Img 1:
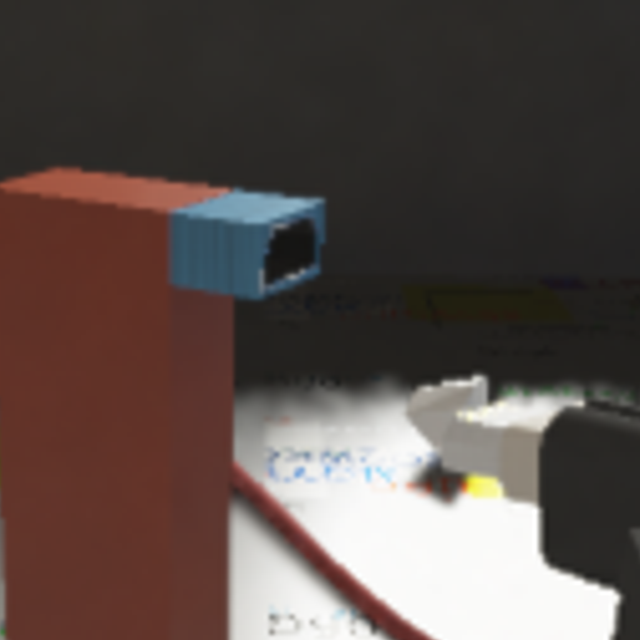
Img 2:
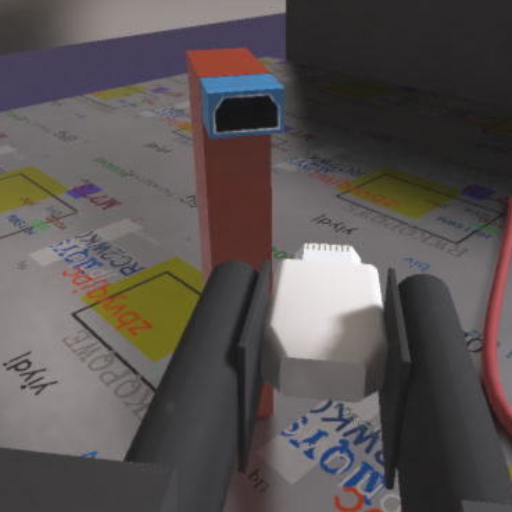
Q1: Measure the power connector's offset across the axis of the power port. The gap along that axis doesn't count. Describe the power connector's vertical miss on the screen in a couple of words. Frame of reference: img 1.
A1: Too far down
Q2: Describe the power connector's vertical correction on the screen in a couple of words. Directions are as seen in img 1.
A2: Move it up
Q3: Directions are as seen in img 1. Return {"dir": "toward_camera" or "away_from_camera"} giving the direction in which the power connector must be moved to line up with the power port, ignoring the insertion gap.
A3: {"dir": "toward_camera"}
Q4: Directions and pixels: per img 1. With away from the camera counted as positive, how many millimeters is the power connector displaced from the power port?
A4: 22.7 mm
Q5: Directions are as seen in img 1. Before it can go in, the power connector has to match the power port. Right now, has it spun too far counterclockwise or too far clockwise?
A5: clockwise
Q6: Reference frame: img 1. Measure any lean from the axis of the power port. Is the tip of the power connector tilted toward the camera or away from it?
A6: away
